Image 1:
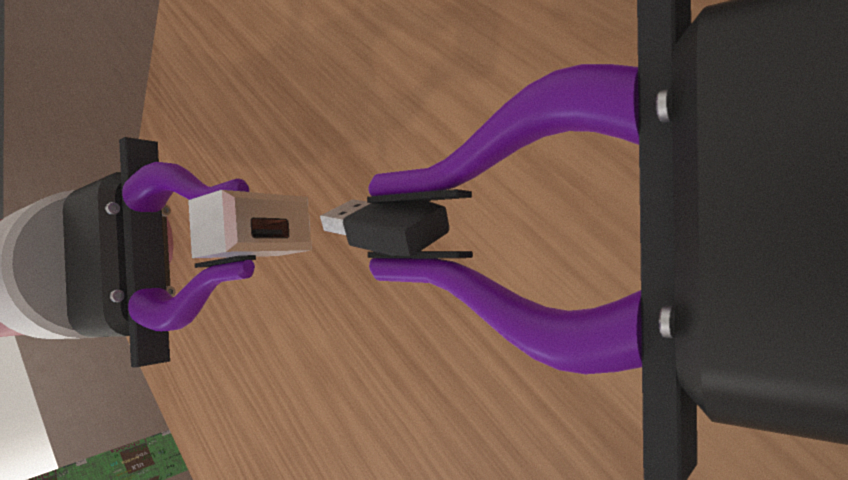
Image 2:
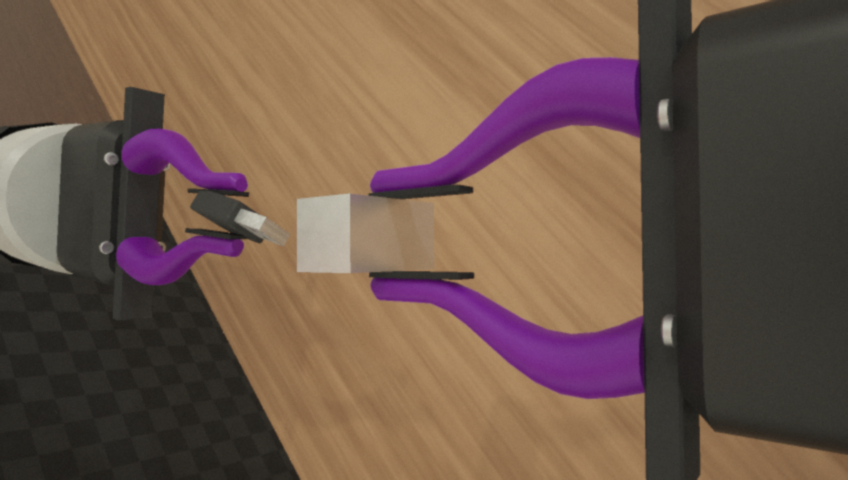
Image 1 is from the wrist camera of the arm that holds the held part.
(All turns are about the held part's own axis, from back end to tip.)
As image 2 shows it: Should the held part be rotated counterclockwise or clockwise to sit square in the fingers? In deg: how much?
Counterclockwise, 25.2°

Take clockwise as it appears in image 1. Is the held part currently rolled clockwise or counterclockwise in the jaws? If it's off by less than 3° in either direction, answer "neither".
Counterclockwise

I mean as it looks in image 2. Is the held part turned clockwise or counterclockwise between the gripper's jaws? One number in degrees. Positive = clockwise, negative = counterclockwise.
25.2

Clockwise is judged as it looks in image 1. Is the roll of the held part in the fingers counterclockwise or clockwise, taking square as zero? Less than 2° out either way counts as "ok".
Counterclockwise
